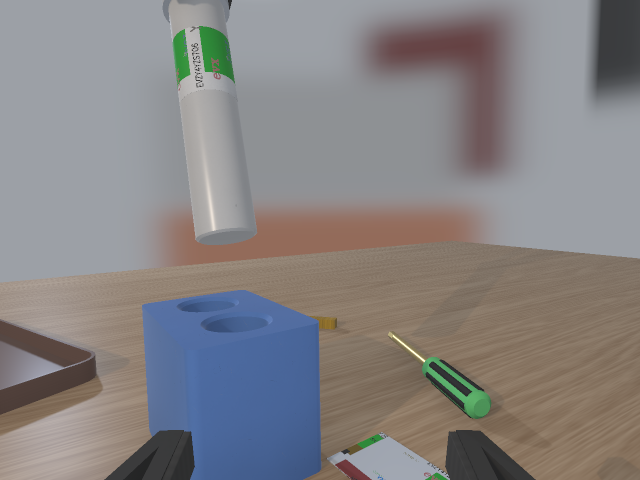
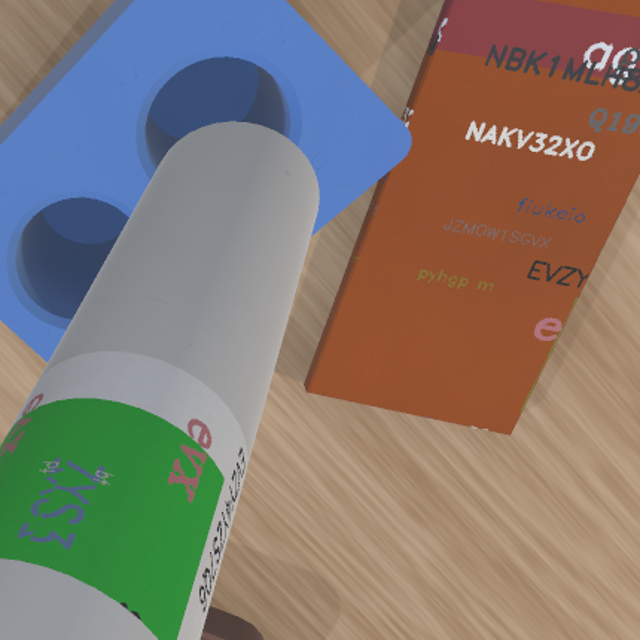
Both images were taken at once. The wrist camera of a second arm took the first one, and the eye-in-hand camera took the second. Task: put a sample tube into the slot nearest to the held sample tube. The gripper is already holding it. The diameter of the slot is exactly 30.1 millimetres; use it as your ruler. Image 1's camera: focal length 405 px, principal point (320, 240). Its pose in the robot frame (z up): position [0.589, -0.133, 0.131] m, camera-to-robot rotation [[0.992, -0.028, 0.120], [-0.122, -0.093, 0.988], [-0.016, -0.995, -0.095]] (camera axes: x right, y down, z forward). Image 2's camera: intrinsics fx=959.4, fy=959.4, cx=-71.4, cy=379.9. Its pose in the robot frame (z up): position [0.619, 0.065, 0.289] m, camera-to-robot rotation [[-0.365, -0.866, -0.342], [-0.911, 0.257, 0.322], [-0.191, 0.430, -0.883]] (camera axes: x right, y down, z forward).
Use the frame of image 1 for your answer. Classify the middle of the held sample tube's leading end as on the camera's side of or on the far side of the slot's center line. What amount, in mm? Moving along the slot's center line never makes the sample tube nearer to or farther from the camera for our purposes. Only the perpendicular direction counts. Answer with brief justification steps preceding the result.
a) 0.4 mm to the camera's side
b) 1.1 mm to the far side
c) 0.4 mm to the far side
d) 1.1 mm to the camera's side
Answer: Image 1: tip at (227, 238), slot at (237, 321)
Image 2: tip at (234, 195), slot at (217, 131)
Let g be the gap along the axis, d the offset away from image 1's camera, and s the offset to the right in image 1
s ≈ -3.1 mm
In image 1 it looks 38.8 mm out along the axis: 0.96 g + 0.28 d = 38.8
In image 2 it looks -1.0 mm across the axis (right is positive): -1.0 d - 0.02 s = -1.0
Solving: g = 40.1 mm, d = 1.1 mm
Final answer: b
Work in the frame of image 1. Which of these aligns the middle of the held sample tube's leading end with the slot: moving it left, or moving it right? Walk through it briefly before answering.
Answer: Tip at (227, 238), slot at (237, 321)
Gap along the axis ≈ 40.1 mm
Pushed straight in, it lands at (230, 321)
Its miss has a component of 6.6 px left
Scale that way ≈ 2.13 px/mm
Offset = 6.6 / 2.13 = 3.1 mm
Final answer: Right
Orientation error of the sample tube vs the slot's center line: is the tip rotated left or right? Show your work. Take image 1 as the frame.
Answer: Tip at (227, 238)
50 mm back along its center line: (214, 141)
If it were straight, that would be at (223, 130)
The difference has a component of 10.0 px left
At about 2.15 px/mm, that's 10.0 / 2.15 = 4.7 mm
Its tail end leans asin(4.7 / 50) = 5° that way, so its tip points right
Final answer: Right
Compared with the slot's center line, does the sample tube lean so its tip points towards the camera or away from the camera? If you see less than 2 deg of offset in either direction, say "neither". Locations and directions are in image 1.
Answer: Towards
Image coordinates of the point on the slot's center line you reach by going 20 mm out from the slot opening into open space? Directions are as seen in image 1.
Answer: (235, 280)
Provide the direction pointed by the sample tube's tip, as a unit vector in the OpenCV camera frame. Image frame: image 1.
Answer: [0.17, 0.97, -0.19]
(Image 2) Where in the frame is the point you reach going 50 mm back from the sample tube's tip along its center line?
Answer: (167, 356)
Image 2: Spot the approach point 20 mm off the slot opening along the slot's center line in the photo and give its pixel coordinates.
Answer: (224, 152)
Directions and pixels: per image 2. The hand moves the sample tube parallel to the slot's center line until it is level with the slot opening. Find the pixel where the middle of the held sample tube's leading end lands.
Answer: (217, 147)
